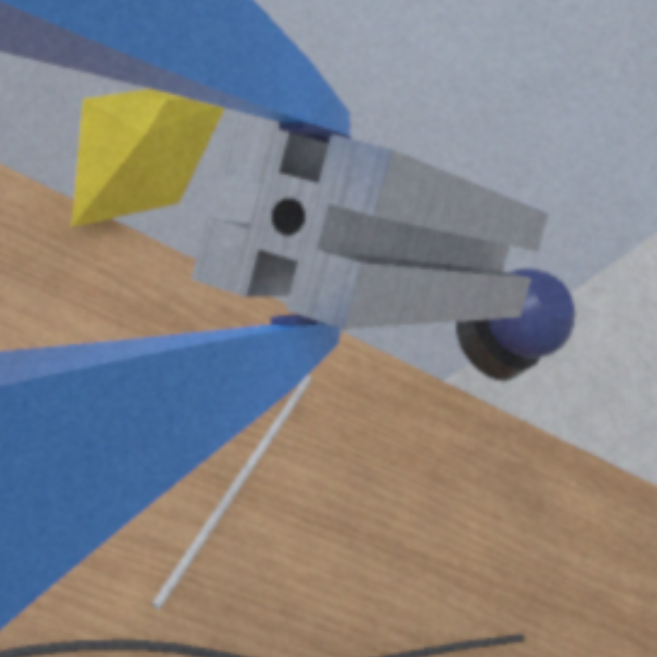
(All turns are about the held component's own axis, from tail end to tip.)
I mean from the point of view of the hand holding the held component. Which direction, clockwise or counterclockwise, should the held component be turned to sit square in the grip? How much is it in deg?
counterclockwise, 12 deg
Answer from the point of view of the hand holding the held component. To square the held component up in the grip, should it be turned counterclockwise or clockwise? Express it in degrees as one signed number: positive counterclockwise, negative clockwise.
12
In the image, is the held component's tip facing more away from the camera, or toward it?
away
